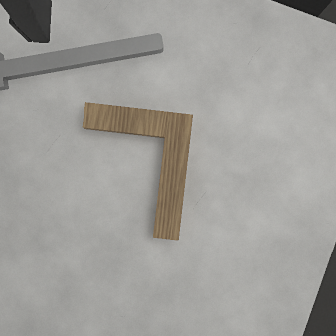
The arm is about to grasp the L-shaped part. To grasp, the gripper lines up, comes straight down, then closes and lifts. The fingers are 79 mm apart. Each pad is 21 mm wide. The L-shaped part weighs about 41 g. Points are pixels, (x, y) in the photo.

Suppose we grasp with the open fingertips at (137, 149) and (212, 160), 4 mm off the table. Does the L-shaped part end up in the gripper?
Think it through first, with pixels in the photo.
Way in: clear.
The fingers overlap it by 8 mm from their tips.
Width at the pads: 25 mm
Once gripped, the pads press on it head-on.
Weight: about 41 g
Center of mass: (154, 153), 22 mm horizontally from the middle of where it's gripped
The pads can hold that.
Answer: Yes.
